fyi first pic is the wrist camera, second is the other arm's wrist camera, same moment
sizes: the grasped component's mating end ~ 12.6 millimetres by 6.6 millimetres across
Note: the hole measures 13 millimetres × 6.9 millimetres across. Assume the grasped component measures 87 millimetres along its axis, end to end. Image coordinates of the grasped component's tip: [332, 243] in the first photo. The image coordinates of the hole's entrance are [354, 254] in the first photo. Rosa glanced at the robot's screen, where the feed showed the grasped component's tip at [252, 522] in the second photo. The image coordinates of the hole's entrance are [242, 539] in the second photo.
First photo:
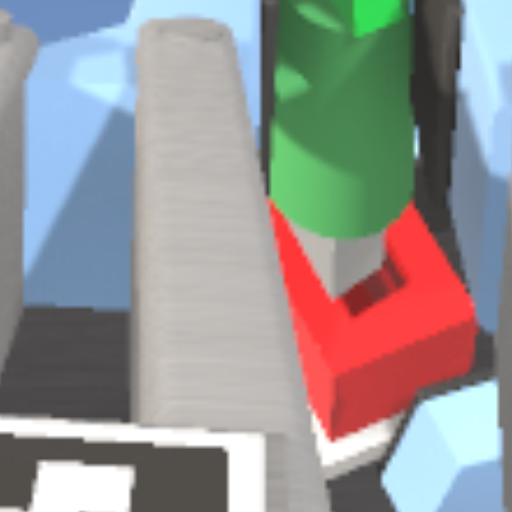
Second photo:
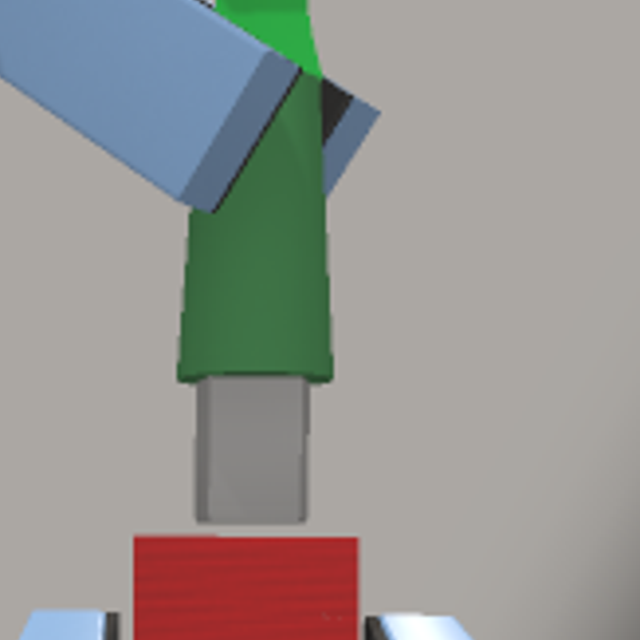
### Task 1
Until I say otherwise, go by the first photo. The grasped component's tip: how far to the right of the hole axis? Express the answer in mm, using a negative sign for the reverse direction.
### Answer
-2.4

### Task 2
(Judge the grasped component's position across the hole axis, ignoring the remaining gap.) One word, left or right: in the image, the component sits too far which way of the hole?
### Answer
left
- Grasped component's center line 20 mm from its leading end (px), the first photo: [336, 142]
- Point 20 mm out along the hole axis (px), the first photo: [360, 154]
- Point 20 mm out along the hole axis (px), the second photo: [244, 353]
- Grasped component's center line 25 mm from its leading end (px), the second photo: [256, 292]
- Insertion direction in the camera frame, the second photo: [-0.01, 1.00, 0.02]
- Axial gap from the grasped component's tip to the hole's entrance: 2.0 mm
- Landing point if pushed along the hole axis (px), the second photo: [252, 539]
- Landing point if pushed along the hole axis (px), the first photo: [332, 252]
